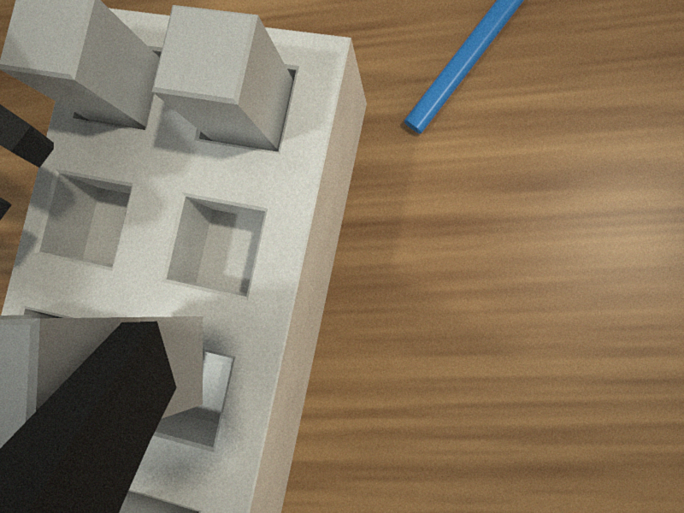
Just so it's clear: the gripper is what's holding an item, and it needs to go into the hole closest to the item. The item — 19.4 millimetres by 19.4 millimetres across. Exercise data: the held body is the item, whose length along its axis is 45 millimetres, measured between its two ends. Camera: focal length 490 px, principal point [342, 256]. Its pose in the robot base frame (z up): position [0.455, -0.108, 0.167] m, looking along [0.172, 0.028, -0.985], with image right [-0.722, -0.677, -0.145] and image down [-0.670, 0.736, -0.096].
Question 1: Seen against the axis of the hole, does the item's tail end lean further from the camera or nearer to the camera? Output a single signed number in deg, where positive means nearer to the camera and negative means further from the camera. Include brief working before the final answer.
If it were straight, the item would be seen about 28° from end-on
It's seen about 34° from end-on
Its tail end leans 34 - 28 = 6° further from the camera, so its tip points nearer to the camera
So: -6
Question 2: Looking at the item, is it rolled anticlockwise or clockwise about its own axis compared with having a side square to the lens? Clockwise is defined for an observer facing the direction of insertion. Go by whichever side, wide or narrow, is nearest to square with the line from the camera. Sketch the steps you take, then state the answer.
Across its tip, its midline runs from [166, 399] to [167, 320]
Square to the camera, that would run from [170, 399] to [162, 321]
So it's rolled about 7° clockwise
So: clockwise
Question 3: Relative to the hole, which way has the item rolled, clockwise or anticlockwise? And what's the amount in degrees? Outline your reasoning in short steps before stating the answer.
Across its tip, its midline runs from [166, 399] to [167, 320]
Matched to the hole, that would run from [157, 398] to [175, 321]
So it's rolled about 14° anticlockwise
So: 14° anticlockwise
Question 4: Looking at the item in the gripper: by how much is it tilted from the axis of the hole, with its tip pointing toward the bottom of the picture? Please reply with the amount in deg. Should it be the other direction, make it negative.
3
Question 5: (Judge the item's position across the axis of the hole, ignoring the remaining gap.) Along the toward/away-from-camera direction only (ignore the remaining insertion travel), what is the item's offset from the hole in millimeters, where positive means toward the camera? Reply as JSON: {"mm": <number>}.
{"mm": 4.4}
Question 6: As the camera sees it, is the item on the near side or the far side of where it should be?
the near side
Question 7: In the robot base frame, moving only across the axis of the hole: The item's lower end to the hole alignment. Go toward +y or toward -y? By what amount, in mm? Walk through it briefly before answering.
Move toward the bottom of the picture ≈ 8.5 mm, along [-0.87, 0.50, 0.00]
Move further from the camera ≈ 4.4 mm, along [0.50, 0.87, 0.00]
y: 8.5 × 0.5 + 4.4 × 0.87 = 8.1 mm
So: 8.1 mm +y
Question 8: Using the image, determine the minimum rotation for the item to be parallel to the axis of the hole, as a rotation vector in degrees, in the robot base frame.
[4, -5, 0]
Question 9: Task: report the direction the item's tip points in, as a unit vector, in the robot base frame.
[-0.09, -0.06, -0.99]
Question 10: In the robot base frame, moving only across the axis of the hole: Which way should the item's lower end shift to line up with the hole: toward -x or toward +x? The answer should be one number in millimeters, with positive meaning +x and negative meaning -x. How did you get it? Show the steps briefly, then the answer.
Move toward the bottom of the picture ≈ 8.5 mm, along [-0.87, 0.50, 0.00]
Move further from the camera ≈ 4.4 mm, along [0.50, 0.87, 0.00]
x: 8.5 × -0.87 + 4.4 × 0.5 = -5.2 mm
So: -5.2
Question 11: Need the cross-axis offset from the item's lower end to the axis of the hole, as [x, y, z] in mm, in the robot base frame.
[-5.1, 8.0, 0.0]
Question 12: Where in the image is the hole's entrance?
[180, 392]
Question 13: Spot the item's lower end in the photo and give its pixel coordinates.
[166, 359]
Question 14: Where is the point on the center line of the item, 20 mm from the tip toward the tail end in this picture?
[104, 369]
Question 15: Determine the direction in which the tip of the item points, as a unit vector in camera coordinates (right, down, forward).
[0.25, 0.11, 0.96]
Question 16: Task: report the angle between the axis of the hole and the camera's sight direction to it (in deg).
28
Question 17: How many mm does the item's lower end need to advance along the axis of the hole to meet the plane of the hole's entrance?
11.0 mm
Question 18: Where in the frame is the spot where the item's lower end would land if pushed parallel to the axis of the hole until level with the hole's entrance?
[188, 354]
